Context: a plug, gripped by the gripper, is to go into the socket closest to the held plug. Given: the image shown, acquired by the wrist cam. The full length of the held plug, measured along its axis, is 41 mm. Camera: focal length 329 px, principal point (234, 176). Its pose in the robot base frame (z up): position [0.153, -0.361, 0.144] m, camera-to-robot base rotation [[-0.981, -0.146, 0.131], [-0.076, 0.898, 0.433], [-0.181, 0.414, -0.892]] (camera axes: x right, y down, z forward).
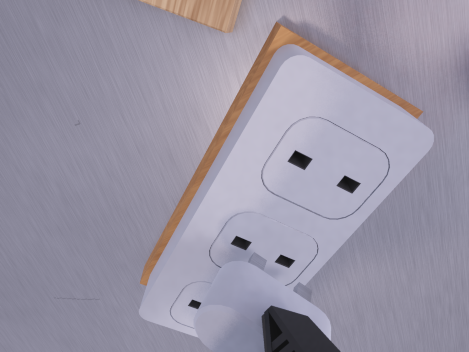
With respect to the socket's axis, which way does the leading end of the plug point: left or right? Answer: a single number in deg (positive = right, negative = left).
15
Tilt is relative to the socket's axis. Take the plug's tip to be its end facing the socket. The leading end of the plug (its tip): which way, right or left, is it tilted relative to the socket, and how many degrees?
Right, 15°
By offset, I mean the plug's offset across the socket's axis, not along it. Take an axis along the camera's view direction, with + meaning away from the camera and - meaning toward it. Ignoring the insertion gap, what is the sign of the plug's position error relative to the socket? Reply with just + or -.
+
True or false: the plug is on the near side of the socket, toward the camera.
False
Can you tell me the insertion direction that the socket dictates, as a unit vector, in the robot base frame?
[0.17, -0.08, -0.98]
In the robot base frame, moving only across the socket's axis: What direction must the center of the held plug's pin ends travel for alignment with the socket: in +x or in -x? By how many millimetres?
+x, 6.9 mm
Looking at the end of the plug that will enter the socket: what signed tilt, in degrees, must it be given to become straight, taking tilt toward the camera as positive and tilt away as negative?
10°
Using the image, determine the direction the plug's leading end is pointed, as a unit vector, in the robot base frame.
[-0.12, 0.03, -0.99]
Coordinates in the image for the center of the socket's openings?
(263, 252)
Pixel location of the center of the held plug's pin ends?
(280, 273)
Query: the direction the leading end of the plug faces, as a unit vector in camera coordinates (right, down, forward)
[0.30, -0.37, 0.88]
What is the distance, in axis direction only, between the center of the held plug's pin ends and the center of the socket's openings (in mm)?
8.7 mm
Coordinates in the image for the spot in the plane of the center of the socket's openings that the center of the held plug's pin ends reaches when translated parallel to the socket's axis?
(278, 258)
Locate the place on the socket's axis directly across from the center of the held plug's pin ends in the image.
(264, 267)
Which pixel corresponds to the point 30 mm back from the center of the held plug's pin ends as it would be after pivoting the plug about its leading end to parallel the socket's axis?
(290, 340)
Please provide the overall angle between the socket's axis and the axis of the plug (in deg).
18°
